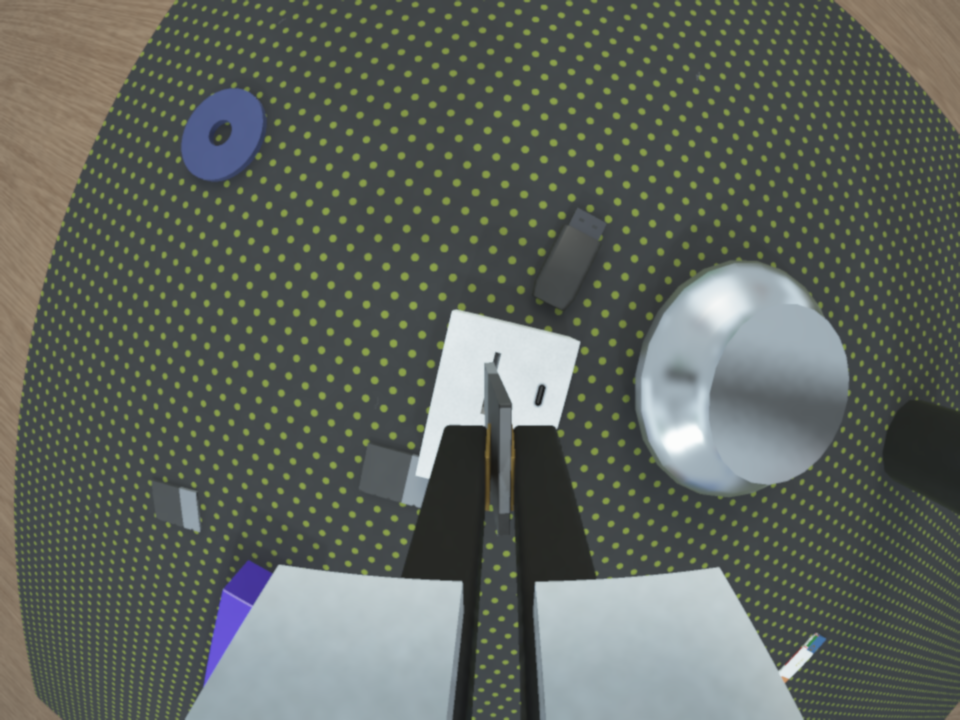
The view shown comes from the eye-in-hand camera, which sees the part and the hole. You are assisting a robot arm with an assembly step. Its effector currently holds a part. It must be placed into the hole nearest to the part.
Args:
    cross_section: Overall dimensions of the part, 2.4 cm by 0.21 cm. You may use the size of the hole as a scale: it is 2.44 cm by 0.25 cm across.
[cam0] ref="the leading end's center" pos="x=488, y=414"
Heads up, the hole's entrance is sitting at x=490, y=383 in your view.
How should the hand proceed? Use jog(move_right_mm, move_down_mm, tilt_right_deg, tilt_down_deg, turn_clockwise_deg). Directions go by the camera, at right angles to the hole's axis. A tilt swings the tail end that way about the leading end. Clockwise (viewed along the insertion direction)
jog(1.2, 5.6, -4, -4, 14)

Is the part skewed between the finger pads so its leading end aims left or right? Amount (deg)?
Left, 6 degrees
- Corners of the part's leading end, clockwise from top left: x=483, y=362, x=493, y=361, x=493, y=462, x=484, y=462
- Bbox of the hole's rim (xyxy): [479, 351, 501, 415]
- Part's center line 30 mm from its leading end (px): x=503, y=469
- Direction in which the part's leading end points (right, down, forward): [-0.06, -0.19, 0.98]
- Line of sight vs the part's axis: 19 degrees
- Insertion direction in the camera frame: [0.01, -0.12, 0.99]

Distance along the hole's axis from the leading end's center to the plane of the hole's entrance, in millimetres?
Unclear when looking along the axis: roughly 62 to 80 mm. A side view would settle it.
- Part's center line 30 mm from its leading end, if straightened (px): x=490, y=457
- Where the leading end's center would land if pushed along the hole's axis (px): x=487, y=369
